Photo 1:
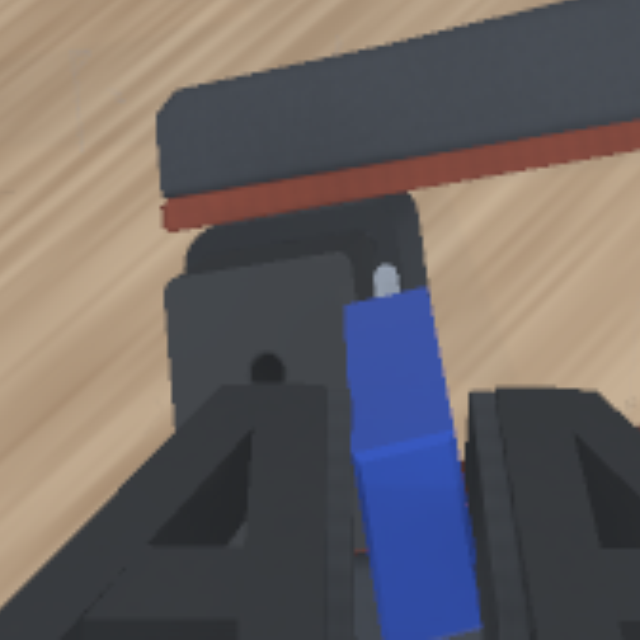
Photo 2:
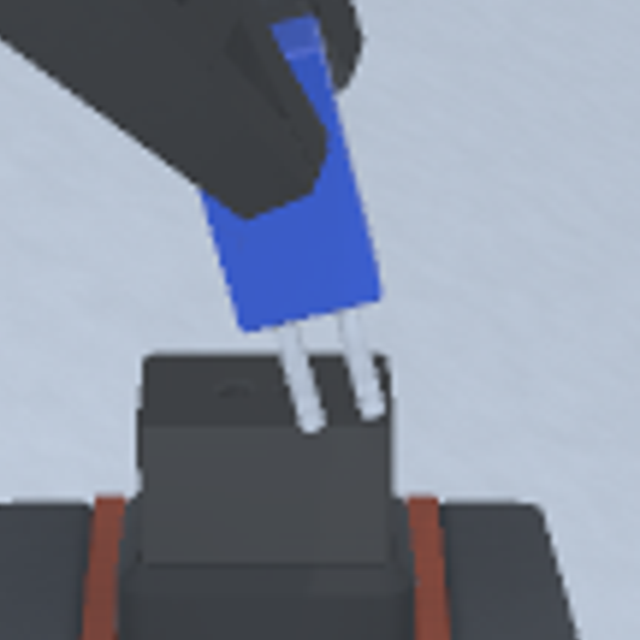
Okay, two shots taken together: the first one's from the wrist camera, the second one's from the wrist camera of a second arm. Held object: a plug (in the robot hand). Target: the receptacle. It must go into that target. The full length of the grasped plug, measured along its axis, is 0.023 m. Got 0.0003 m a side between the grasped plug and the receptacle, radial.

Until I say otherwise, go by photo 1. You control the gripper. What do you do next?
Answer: Swing the plug's tail end 10 deg to the left and 13 deg toward the top of the picture, pivoting on its tip. Shift the plug 7.3 mm to the left and 5.6 mm toward the bottom of the picture. Then push it straight in.

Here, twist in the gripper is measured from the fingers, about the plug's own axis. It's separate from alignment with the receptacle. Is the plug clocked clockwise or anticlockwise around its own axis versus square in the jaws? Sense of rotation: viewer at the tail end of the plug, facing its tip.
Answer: anticlockwise
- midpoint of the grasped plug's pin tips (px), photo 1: (390, 307)
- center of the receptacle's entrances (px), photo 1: (270, 408)
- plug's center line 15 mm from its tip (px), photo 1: (407, 443)
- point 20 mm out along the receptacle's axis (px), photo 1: (178, 520)
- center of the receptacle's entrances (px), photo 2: (265, 388)
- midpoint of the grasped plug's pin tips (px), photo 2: (343, 418)
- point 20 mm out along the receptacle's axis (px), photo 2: (265, 59)
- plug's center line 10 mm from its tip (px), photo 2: (301, 266)
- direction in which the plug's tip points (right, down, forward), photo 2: [0.24, 0.79, 0.56]
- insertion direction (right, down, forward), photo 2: [0.00, 0.89, 0.45]
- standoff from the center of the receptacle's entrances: 1.5 mm
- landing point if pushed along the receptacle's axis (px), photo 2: (342, 442)
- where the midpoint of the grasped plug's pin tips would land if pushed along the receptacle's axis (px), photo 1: (394, 302)

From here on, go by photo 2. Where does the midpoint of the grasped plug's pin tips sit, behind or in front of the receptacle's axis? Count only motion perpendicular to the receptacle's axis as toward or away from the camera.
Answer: in front
